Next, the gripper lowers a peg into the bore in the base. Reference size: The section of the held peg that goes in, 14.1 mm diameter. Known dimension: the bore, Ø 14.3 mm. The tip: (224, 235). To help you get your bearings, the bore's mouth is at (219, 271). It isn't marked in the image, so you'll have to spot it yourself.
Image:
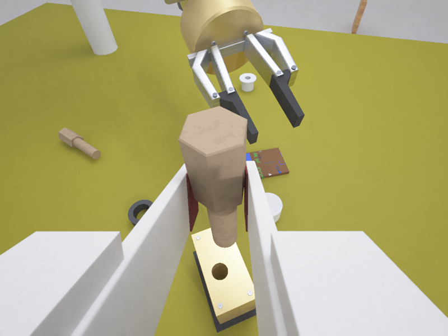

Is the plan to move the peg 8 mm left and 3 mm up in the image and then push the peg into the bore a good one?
Yes. It's already straight, so go ahead.

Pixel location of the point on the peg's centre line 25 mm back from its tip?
(222, 215)

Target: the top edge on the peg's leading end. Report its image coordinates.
(224, 224)

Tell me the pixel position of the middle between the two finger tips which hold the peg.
(220, 186)

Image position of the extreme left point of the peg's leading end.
(212, 236)

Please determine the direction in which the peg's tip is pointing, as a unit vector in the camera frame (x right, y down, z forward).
[0.04, 0.61, 0.79]

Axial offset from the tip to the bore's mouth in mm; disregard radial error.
Hard to tell from this far: probably 78 to 101 mm. A closer look would settle it.

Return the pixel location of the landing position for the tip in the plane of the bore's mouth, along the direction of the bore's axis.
(229, 275)
